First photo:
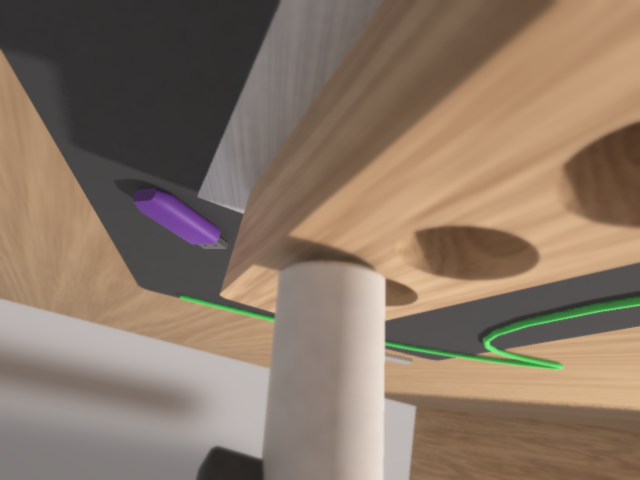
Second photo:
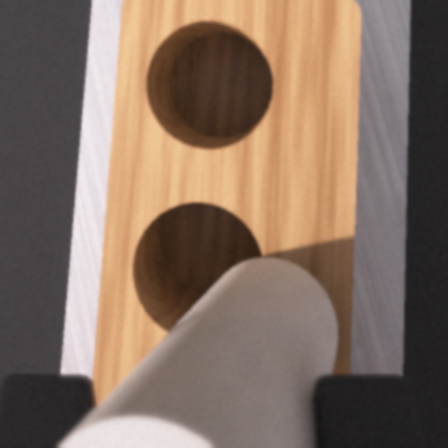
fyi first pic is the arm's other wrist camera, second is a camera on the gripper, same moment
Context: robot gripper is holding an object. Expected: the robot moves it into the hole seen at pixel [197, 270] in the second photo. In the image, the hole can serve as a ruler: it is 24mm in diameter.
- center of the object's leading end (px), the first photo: (331, 274)
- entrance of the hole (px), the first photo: (368, 291)
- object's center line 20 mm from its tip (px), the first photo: (326, 370)
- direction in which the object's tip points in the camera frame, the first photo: [0.06, -0.95, 0.32]
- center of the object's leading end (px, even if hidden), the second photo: (271, 325)
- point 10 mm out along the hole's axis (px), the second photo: (191, 286)
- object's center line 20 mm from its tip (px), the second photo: (250, 365)
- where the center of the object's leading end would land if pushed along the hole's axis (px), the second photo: (271, 322)
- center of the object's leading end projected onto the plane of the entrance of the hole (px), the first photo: (333, 267)
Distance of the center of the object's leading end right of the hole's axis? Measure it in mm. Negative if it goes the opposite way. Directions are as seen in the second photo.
14.4
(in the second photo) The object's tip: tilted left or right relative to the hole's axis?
right
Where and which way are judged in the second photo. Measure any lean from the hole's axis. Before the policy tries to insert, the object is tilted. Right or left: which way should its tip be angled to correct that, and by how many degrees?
Left, 9 degrees
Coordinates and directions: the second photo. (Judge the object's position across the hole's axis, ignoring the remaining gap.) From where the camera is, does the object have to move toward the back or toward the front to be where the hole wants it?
front
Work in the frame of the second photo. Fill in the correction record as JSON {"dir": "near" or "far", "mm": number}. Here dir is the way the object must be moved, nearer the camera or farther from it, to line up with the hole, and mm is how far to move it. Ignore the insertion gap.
{"dir": "near", "mm": 5.7}
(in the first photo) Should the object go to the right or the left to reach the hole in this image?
The right
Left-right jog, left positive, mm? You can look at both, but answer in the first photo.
-8.9 mm
